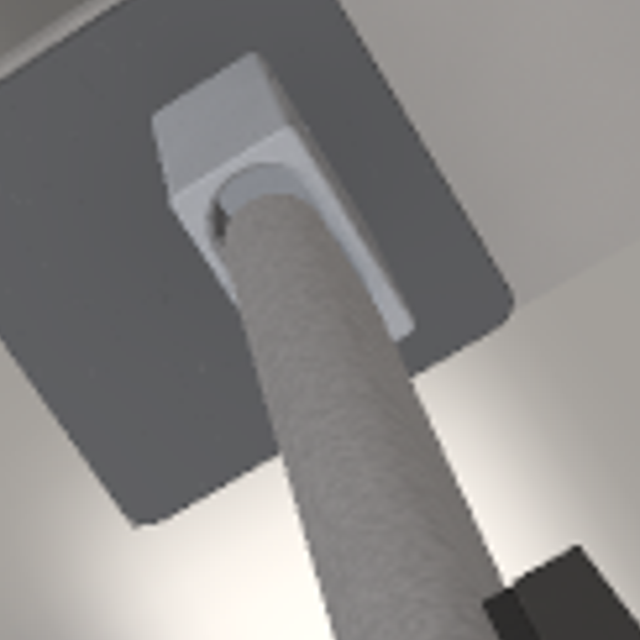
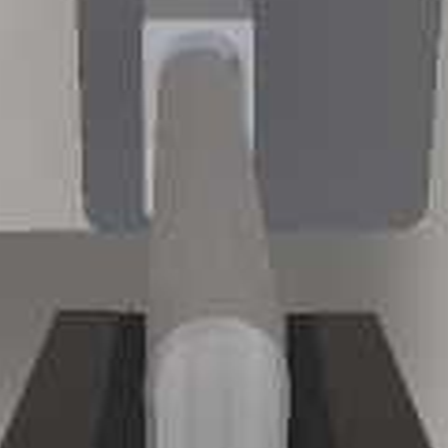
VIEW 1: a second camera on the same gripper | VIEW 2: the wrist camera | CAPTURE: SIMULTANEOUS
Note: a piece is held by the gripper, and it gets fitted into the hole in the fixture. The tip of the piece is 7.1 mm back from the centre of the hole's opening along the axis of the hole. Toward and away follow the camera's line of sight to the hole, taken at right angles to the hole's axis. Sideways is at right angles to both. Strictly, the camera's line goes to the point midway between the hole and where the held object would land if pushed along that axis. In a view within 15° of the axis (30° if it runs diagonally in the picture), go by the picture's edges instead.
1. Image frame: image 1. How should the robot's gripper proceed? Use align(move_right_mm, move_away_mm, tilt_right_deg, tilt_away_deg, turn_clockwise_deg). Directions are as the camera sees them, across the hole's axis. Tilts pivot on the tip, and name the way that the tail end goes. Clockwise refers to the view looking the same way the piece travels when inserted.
align(-0.1, 0.0, 0, 0, 0)
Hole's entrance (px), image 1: (294, 266)
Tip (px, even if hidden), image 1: (303, 287)
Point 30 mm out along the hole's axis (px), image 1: (331, 364)
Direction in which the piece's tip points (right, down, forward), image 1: [0.03, -0.41, 0.91]
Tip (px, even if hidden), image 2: (198, 133)
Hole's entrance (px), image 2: (198, 121)
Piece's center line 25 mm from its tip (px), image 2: (200, 182)
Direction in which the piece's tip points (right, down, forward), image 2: [0.01, -0.44, 0.90]
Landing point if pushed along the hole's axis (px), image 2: (197, 120)
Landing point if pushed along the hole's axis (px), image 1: (295, 266)
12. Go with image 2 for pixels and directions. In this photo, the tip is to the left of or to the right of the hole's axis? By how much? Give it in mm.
0.1 mm left
